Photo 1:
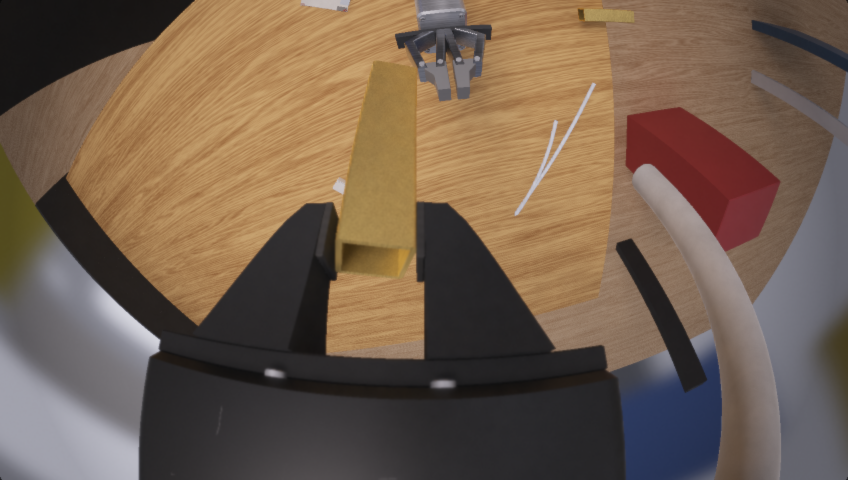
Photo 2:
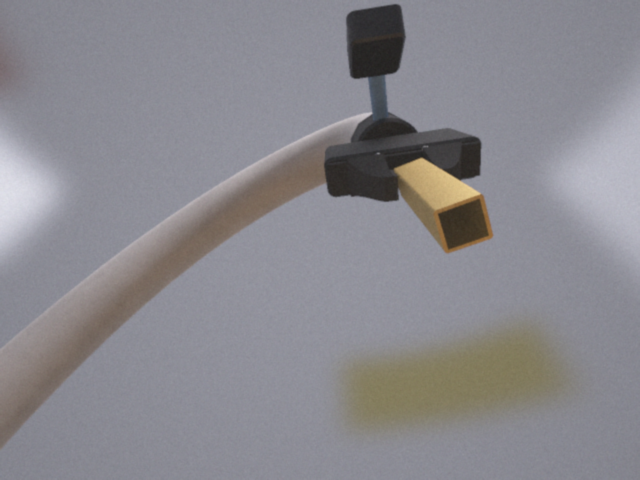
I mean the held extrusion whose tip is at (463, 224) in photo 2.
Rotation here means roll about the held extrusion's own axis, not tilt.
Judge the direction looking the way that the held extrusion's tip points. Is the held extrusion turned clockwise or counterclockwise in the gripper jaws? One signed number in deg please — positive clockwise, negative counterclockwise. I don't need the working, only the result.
13.5

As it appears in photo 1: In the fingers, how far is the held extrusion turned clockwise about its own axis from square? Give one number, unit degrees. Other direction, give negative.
13.5

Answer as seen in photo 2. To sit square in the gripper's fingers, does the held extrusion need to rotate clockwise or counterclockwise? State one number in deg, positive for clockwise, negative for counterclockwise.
13.5
